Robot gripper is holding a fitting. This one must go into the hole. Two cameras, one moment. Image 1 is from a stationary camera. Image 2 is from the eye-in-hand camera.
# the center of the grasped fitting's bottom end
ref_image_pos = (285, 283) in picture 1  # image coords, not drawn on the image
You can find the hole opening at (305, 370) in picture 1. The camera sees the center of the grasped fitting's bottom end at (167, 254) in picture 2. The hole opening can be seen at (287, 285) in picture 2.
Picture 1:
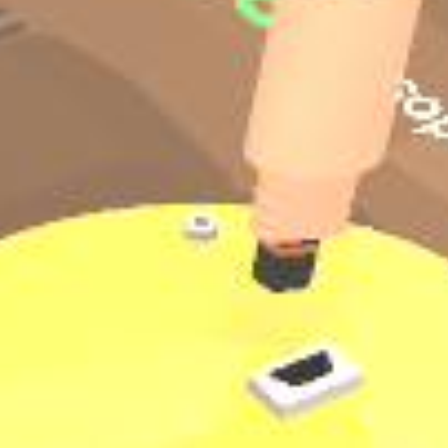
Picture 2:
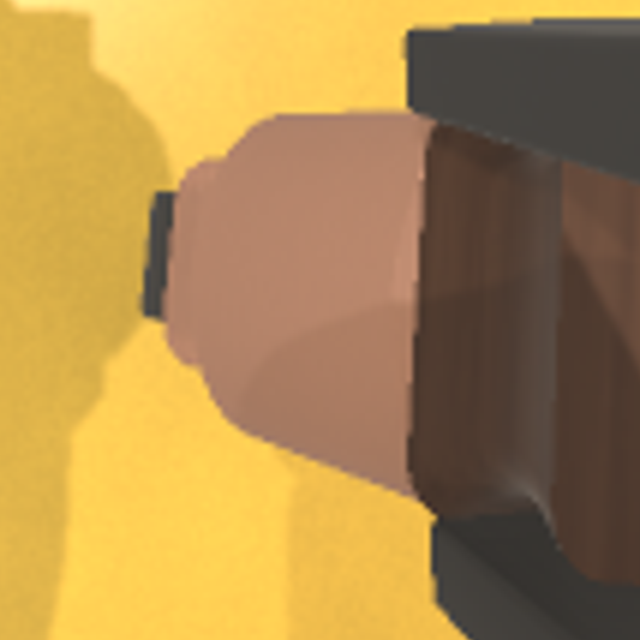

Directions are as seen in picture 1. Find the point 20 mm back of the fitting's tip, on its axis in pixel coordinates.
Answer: (309, 172)

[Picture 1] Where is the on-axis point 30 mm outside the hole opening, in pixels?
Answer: (316, 204)

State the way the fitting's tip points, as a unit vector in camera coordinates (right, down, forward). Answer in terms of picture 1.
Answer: [-0.19, 0.71, 0.68]

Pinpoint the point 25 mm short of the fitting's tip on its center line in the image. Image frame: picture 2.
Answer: (285, 273)

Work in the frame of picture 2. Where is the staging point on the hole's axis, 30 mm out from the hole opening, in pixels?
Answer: (434, 372)

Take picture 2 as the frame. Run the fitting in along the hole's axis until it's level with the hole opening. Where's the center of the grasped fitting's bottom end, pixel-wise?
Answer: (148, 241)

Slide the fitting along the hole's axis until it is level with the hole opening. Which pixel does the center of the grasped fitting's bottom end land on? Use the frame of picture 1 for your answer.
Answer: (283, 314)

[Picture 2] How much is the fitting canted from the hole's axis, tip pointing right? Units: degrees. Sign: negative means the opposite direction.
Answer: -3

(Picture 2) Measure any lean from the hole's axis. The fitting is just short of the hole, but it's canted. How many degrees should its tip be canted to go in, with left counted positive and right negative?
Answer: -3°

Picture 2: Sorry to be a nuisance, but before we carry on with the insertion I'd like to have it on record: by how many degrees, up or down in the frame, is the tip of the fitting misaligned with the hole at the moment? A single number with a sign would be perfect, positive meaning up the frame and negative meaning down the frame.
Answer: -8°

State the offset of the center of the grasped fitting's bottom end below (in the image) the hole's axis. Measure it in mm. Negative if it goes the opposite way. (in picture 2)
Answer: -4.5

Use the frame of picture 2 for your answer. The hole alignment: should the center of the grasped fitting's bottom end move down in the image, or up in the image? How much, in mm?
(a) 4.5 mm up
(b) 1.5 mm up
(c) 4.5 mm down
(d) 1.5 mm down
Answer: c

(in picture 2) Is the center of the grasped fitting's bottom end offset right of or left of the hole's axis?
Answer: left

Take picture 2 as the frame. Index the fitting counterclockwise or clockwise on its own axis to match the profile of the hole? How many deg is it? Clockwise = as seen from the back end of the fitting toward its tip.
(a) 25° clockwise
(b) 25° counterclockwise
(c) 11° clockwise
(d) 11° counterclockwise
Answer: d
